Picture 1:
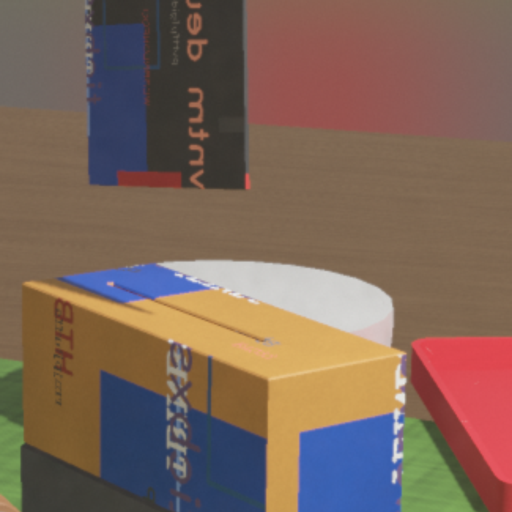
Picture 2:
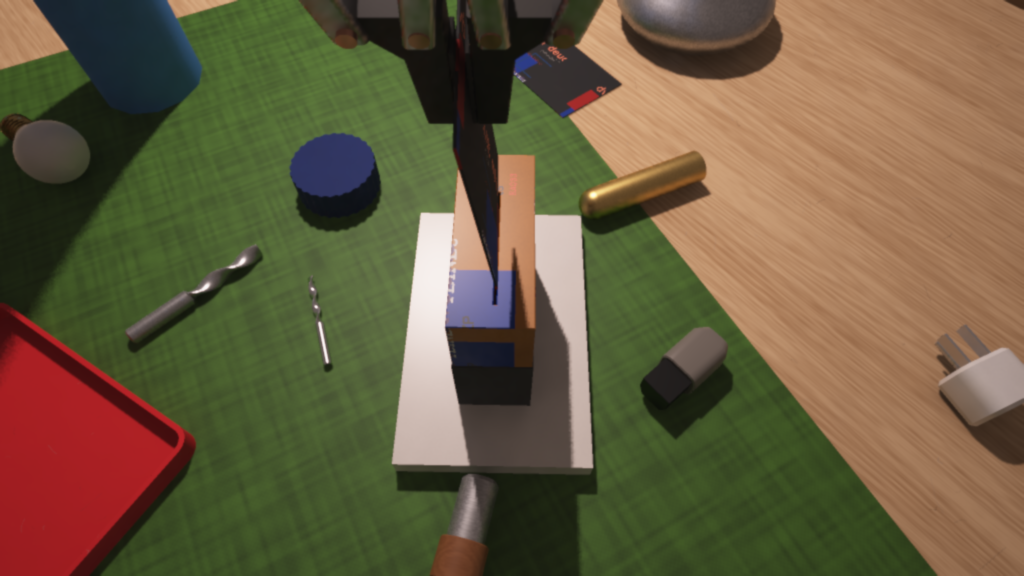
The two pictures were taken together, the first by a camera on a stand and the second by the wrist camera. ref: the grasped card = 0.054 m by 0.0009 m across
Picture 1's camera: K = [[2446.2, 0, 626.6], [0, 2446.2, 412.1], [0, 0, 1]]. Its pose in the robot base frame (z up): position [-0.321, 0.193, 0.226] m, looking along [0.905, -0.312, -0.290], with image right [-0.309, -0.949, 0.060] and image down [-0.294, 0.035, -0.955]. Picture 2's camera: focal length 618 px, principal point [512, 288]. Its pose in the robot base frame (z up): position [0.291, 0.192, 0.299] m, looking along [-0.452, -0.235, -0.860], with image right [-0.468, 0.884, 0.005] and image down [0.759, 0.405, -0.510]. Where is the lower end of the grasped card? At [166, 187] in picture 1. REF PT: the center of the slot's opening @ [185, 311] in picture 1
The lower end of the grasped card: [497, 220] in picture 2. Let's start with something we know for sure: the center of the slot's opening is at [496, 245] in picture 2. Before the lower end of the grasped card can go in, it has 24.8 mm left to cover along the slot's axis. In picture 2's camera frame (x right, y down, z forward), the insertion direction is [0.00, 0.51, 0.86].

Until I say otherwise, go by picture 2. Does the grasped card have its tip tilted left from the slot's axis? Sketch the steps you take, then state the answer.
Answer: Tip at [497, 220]
50 mm back along its center line: [478, 139]
If it were straight, that would be at [494, 116]
The difference has a component of 16.5 px left
At about 3.45 px/mm, that's 16.5 / 3.45 = 4.8 mm
Its top leans asin(4.8 / 50) = 6° that way, so its tip points right
Answer: no

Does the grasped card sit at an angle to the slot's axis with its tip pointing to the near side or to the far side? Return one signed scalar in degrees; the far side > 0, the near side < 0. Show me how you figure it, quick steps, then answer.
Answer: Tip at [497, 220]
50 mm back along its center line: [478, 139]
If it were straight, that would be at [494, 116]
The difference has a component of 20.2 px to the near side
At about 2.51 px/mm, that's 20.2 / 2.51 = 8.0 mm
Its top leans asin(8.0 / 50) = 9° that way, so its tip points to the far side
Answer: 9

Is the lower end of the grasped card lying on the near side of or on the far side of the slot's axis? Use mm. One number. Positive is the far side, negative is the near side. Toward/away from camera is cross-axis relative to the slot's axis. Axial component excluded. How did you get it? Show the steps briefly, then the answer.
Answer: Picture 2: tip at [497, 220], slot at [496, 245]
Picture 1: tip at [166, 187], slot at [185, 311]
Let g be the gap along the axis, d the offset away from picture 2's camera, and s the offset to the right in picture 2
s ≈ 0.3 mm
In picture 2 it looks 9.1 mm out along the axis: 0.57 g + 0.82 d = 9.1
In picture 1 it looks 25.2 mm out along the axis: 0.97 g - 0.2 d - 0.16 s = 25.2
Solving: g = 24.8 mm, d = -6.1 mm
Answer: -6.1
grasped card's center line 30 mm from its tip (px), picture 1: [163, 39]
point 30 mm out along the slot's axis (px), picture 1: [186, 167]
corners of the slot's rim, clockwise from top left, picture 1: [111, 284], [116, 283], [264, 339], [259, 340]
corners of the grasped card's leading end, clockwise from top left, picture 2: [496, 159], [498, 159], [498, 285], [495, 285]
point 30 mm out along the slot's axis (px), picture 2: [495, 197]
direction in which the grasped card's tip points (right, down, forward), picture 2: [0.09, 0.36, 0.93]
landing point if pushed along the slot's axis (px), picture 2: [498, 257]
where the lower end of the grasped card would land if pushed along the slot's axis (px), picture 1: [165, 305]
